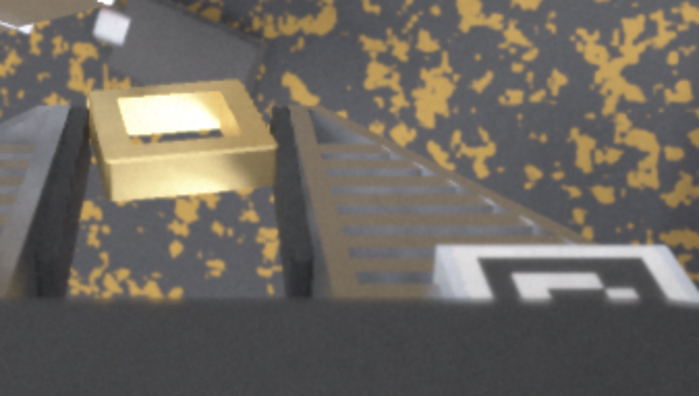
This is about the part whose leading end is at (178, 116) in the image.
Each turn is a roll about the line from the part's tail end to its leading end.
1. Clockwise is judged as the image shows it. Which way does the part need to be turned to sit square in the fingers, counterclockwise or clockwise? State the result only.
clockwise
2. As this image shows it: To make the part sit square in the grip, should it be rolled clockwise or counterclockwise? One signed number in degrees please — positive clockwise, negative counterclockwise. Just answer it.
11
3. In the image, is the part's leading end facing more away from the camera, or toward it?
toward
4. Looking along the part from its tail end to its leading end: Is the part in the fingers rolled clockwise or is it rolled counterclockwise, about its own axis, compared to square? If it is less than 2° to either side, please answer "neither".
clockwise
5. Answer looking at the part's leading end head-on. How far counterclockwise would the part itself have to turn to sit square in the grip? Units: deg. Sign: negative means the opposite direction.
-11
